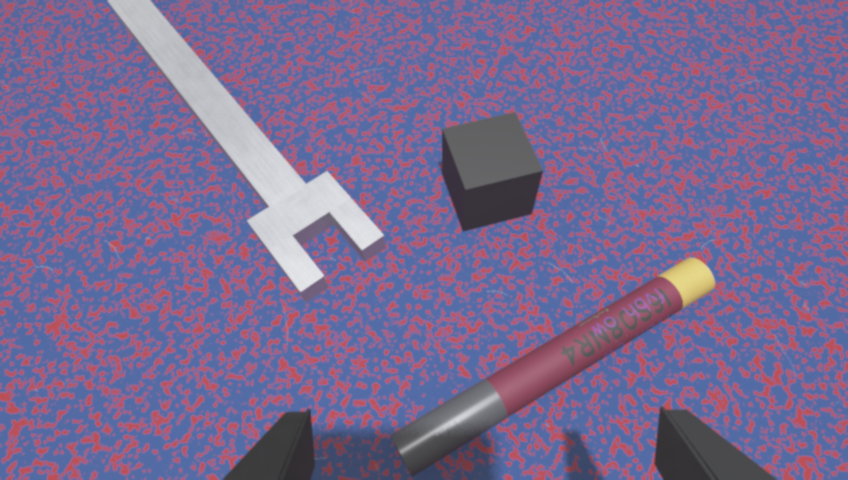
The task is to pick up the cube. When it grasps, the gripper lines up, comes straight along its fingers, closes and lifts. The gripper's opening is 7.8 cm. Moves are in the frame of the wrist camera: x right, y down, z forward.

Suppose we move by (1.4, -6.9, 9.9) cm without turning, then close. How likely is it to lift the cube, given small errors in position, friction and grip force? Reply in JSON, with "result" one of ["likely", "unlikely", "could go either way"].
{"result": "unlikely"}

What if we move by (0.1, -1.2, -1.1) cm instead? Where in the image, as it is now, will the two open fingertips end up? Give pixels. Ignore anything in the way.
(305, 399) and (682, 397)

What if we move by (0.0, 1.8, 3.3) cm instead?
(335, 460) and (608, 459)

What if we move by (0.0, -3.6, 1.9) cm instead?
(327, 275) and (625, 271)

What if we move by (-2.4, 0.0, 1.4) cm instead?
(229, 417) and (537, 415)
